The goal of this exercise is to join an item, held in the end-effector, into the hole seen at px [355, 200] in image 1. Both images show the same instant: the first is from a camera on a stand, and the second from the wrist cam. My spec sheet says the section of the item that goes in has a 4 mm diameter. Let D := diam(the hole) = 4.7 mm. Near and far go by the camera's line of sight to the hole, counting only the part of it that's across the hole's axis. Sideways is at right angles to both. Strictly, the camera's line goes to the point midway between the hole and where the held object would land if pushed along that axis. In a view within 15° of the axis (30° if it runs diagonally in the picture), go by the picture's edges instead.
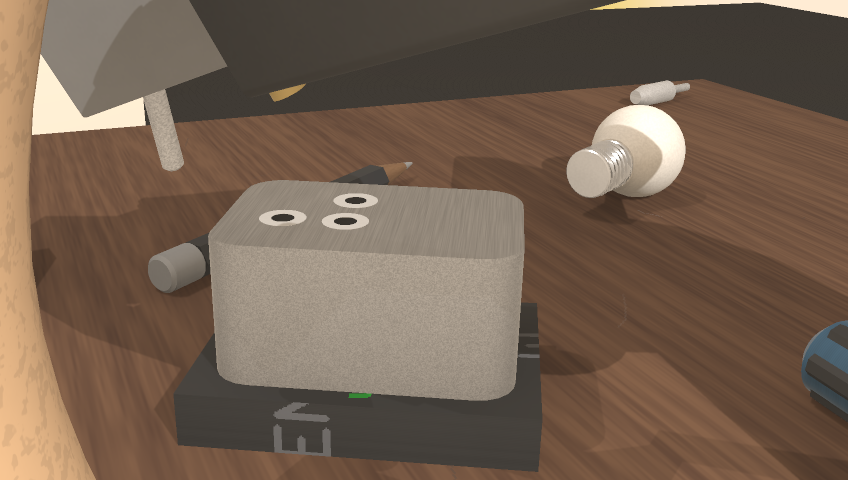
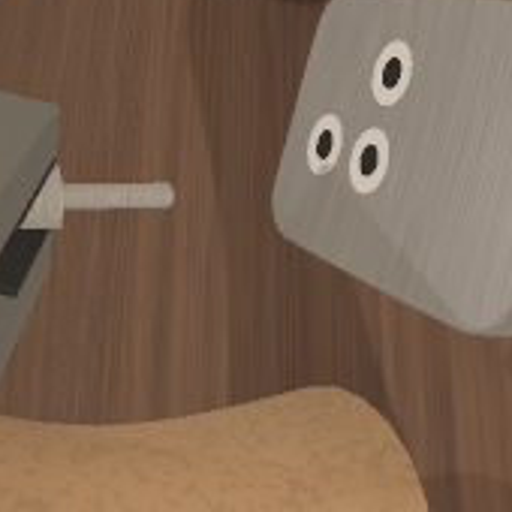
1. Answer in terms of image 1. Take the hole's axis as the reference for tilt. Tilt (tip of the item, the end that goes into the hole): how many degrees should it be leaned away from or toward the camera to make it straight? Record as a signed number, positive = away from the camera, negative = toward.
-13.9°
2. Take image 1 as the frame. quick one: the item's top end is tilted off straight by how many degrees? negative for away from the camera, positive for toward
+13.9°
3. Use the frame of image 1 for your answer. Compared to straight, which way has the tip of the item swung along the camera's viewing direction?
Away from the camera
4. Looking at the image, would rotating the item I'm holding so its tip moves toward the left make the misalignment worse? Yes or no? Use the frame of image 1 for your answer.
No
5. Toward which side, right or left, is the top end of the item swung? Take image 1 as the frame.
left
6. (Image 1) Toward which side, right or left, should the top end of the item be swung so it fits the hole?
right
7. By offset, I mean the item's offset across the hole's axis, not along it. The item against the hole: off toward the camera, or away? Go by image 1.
toward the camera
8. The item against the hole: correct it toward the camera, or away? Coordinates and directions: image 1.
away
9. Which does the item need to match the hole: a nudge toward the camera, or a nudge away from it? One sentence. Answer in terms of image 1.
It needs a nudge away from the camera.
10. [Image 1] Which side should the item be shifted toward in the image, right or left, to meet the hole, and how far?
Right, 35.3 mm
